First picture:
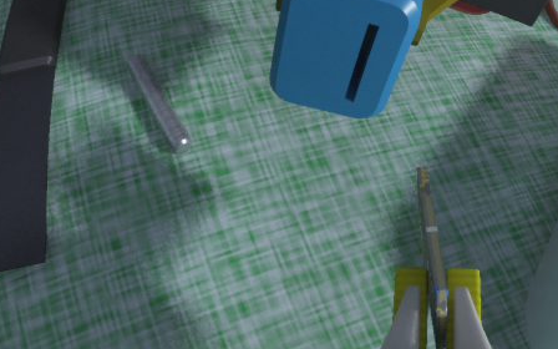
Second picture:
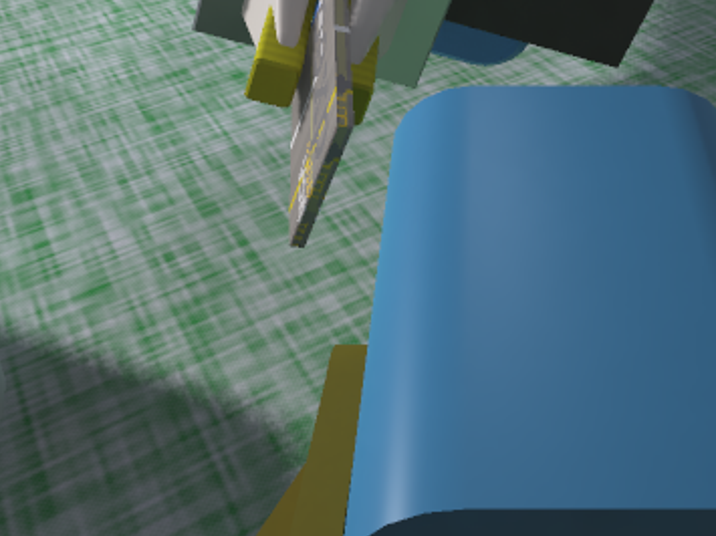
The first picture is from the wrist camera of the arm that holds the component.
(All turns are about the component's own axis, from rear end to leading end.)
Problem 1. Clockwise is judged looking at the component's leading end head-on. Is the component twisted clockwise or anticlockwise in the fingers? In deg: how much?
1 degree clockwise
